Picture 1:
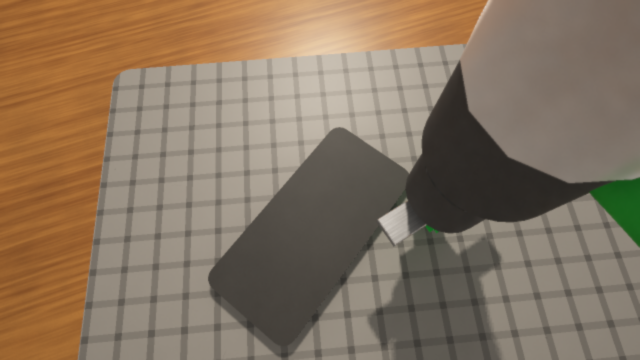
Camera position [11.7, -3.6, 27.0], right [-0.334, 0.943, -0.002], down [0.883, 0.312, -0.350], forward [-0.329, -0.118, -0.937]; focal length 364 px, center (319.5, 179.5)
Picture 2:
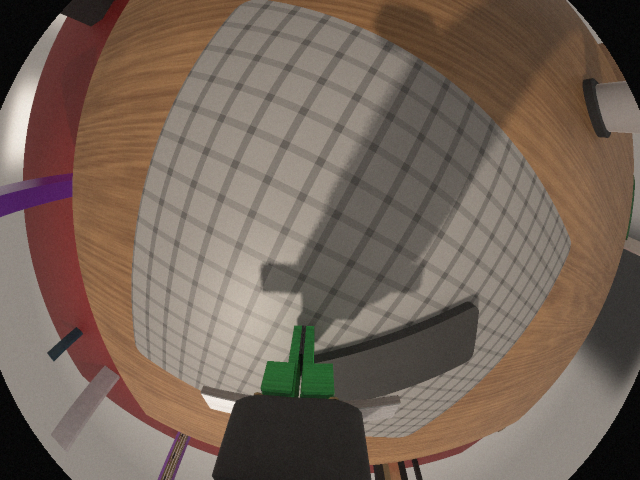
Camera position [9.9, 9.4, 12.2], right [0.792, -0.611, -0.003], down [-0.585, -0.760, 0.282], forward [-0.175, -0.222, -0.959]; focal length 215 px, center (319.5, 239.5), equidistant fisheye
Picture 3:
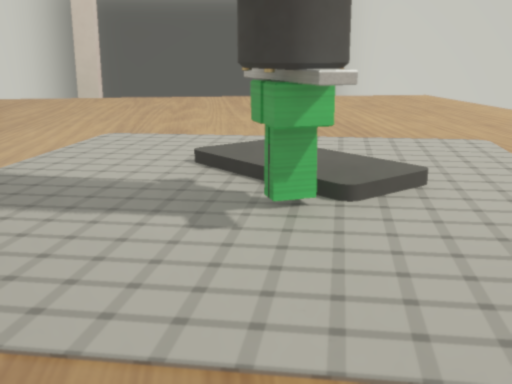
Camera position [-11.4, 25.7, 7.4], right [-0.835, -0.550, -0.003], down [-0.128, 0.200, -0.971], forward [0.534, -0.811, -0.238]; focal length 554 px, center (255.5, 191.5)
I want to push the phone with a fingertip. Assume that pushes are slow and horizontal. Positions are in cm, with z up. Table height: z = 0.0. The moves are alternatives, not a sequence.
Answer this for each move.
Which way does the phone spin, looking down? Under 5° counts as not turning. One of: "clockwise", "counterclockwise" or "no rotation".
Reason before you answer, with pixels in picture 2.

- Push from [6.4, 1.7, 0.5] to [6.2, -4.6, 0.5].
Center of mass: [396, 365]
Path: [350, 309] to [390, 356]
Looking along the push, its line passes 0.2 cm left of the center of mass.
That leaves almost no lever to turn it.
Answer: no rotation

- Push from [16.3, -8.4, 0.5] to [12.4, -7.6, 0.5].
Center of mass: [396, 365]
Path: [496, 311] to [462, 333]
Looking along the push, its line passes 0.1 cm left of the center of mass.
That leaves almost no lever to turn it.
Answer: no rotation

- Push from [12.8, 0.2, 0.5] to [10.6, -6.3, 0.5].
Center of mass: [396, 365]
Path: [438, 269] to [442, 338]
Looking along the push, its line passes 4.4 cm left of the center of mass.
Pushing on the left turns it clockwise.
Answer: clockwise
